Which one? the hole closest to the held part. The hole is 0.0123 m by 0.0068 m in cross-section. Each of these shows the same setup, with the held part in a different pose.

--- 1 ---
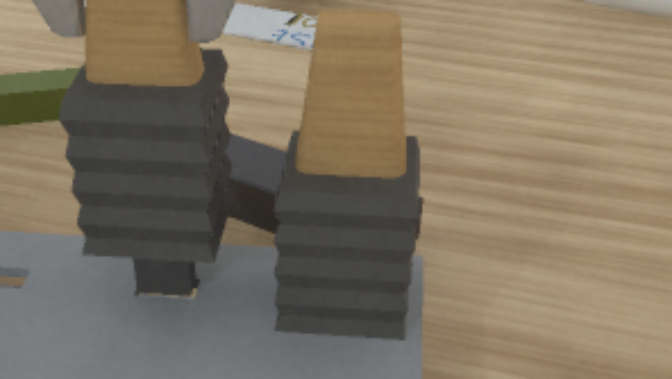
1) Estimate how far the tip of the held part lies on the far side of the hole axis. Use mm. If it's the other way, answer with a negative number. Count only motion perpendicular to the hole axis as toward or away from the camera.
0.0

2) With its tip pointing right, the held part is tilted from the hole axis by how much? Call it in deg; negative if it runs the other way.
0
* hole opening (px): (167, 287)
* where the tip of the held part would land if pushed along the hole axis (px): (167, 287)
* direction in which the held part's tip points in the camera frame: [0.01, 0.71, 0.70]

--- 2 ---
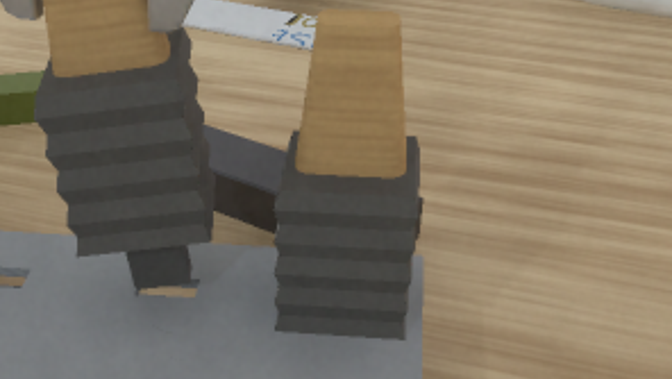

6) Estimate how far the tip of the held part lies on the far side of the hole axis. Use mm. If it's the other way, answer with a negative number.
-1.7

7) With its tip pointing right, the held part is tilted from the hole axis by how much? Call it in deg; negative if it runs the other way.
6
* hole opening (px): (167, 287)
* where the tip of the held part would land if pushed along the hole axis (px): (165, 292)
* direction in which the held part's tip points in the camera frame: [0.12, 0.72, 0.69]

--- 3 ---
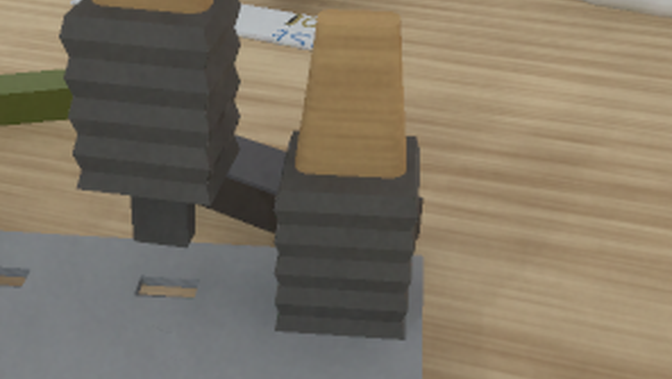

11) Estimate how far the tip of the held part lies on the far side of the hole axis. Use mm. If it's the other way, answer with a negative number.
1.6

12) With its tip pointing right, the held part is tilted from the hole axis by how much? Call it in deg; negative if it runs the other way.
-3
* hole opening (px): (167, 287)
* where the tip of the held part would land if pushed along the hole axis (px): (169, 282)
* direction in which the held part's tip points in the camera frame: [-0.02, 0.76, 0.65]

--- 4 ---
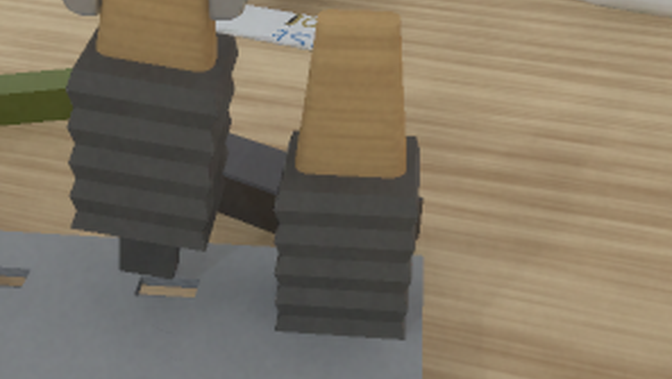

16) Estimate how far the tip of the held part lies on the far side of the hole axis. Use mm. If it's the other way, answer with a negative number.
0.9

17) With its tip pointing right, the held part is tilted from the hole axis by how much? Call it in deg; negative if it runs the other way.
-7
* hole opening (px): (167, 287)
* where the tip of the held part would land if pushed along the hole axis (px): (151, 286)
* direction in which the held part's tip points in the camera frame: [-0.12, 0.69, 0.72]

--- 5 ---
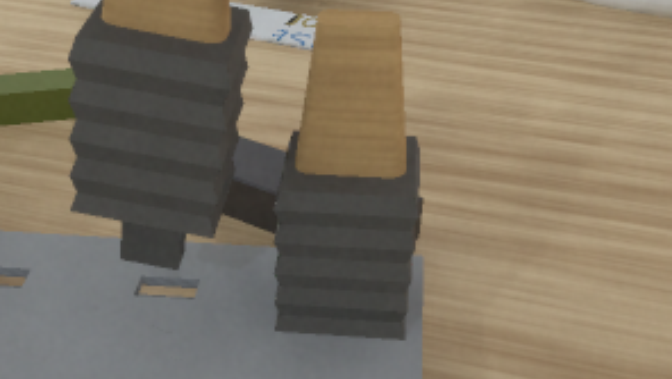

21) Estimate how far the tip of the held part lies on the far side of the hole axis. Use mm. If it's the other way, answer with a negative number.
-6.8

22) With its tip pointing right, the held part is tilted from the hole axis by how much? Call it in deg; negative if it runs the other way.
-8
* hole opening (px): (167, 287)
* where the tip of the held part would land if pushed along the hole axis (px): (158, 308)
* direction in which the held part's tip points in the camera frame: [-0.13, 0.70, 0.71]

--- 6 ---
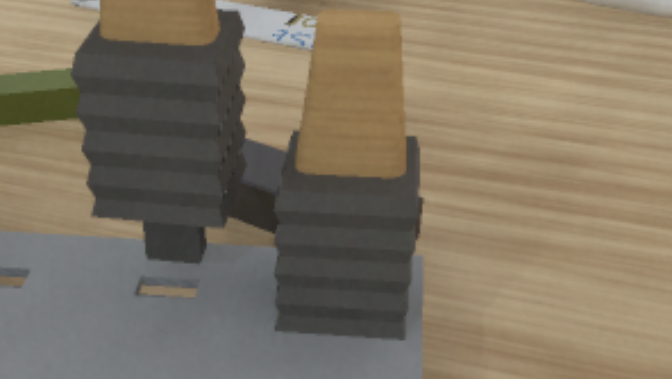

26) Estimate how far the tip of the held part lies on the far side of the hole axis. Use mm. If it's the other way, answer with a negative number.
2.5

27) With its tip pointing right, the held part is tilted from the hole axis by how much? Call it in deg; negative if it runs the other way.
-1
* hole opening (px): (167, 287)
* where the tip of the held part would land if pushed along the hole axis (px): (178, 279)
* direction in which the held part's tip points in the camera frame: [0.00, 0.71, 0.70]

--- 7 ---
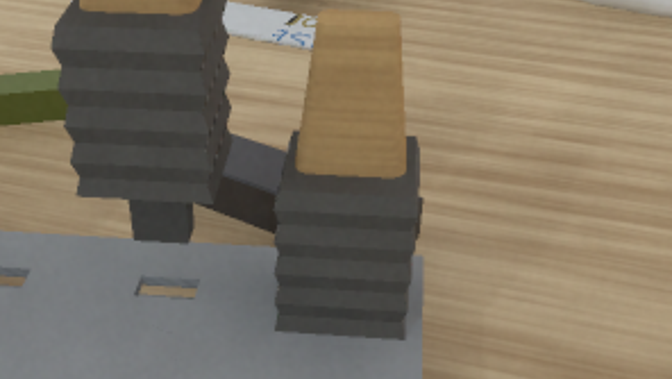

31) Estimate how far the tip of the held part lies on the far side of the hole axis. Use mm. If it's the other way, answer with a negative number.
1.9

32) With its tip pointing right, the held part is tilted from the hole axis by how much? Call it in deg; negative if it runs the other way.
0
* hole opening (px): (167, 287)
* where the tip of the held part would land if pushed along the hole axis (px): (168, 281)
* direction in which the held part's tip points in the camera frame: [0.01, 0.71, 0.70]

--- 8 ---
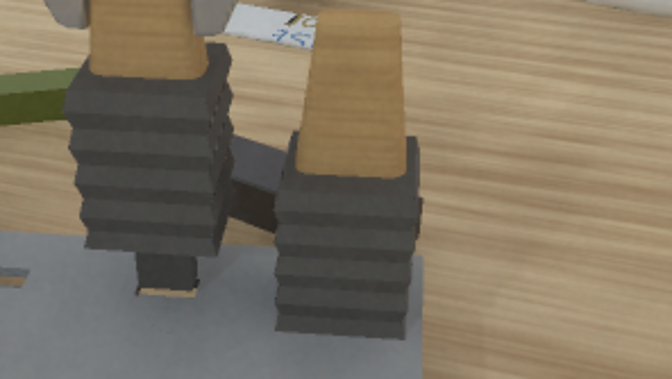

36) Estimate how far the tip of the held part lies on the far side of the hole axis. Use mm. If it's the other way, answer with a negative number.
0.2

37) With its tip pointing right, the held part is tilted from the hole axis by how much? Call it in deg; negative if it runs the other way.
-1
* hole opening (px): (167, 287)
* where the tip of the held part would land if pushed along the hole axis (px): (169, 286)
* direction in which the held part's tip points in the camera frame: [0.00, 0.72, 0.70]
